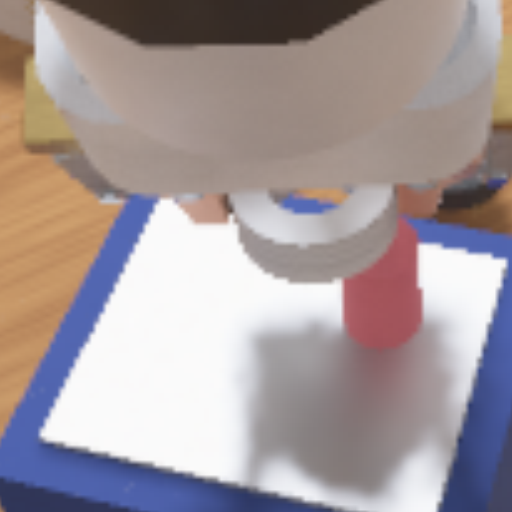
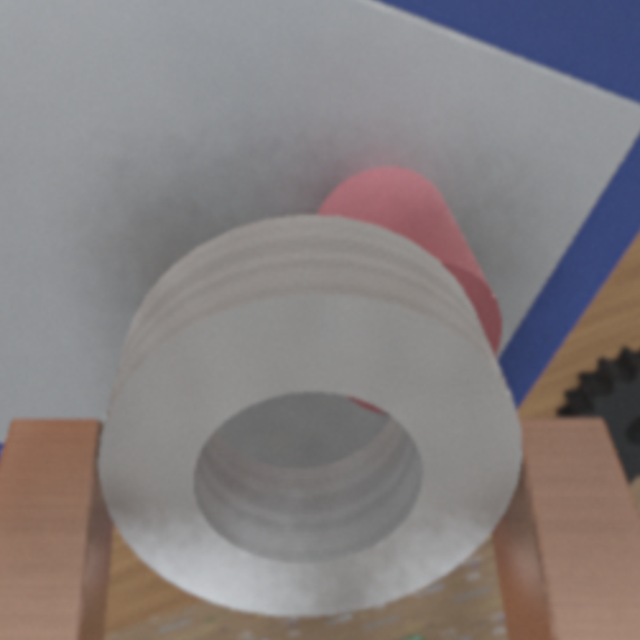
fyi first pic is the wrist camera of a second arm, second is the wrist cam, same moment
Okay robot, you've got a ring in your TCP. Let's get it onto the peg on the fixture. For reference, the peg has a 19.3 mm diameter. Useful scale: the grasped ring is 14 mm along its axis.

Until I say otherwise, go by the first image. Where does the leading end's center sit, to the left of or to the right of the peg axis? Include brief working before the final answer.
Leading end at (317, 220), peg at (378, 245)
Gap along the axis ≈ 9.8 mm
Pushed straight on, it lands at (320, 247)
Its miss has a component of 57.1 px to the left
Scale that way ≈ 4.36 px/mm
Offset = 57.1 / 4.36 = 13.1 mm
Answer: Left
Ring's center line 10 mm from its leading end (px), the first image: (313, 191)
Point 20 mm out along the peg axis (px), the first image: (374, 188)
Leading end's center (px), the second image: (300, 393)
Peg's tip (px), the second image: (413, 344)
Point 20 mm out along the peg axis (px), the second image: (450, 459)
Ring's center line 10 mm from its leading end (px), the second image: (305, 456)
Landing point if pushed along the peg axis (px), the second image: (295, 343)

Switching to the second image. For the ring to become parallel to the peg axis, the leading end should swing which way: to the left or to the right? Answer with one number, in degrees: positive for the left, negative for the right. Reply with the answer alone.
1

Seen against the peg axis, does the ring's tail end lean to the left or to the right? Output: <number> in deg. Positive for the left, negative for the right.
1
